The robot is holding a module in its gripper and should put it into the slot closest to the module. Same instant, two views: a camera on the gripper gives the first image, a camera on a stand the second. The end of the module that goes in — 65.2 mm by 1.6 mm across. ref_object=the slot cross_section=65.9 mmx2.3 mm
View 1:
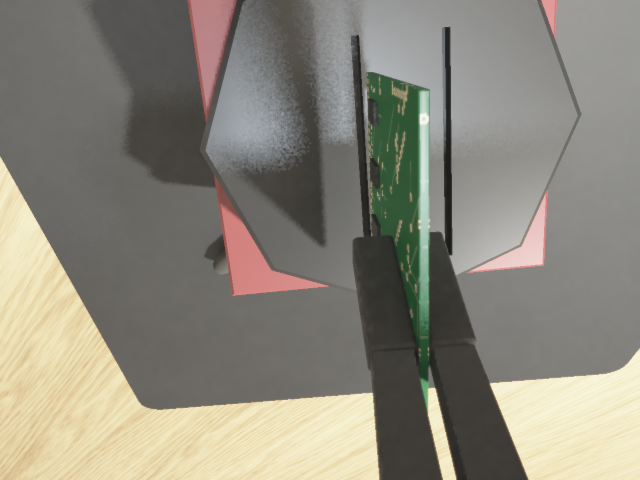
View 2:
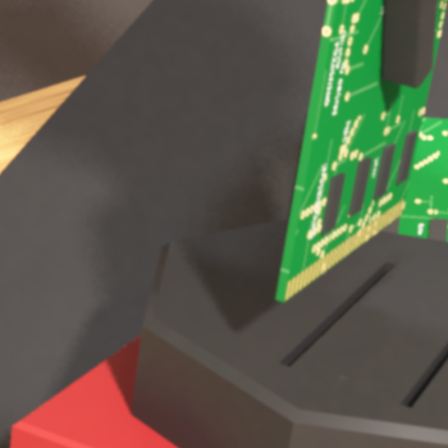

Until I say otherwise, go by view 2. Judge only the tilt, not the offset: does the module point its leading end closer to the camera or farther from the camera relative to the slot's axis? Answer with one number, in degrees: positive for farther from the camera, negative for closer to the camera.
-1
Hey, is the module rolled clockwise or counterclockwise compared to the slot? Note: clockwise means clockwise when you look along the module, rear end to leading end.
Clockwise
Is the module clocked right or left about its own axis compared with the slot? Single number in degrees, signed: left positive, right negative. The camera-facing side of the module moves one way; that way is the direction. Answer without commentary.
2
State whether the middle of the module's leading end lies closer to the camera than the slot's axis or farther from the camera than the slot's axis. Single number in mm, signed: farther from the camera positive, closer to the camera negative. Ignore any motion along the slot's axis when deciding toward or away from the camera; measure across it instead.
-8.3
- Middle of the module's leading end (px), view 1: (373,199)
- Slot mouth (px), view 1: (362,157)
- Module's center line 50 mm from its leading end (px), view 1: (407,269)
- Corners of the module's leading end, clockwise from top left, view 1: (366,77), (372,76), (379,306), (373,307)
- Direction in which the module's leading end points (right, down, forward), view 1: [-0.04, -0.32, 0.95]
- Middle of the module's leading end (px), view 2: (345,252)
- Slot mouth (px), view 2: (343,308)
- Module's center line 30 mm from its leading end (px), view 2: (374,108)
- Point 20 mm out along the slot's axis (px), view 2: (361,221)
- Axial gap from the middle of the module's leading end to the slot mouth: 15.7 mm
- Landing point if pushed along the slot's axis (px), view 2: (331,322)
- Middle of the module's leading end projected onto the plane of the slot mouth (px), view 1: (366,185)
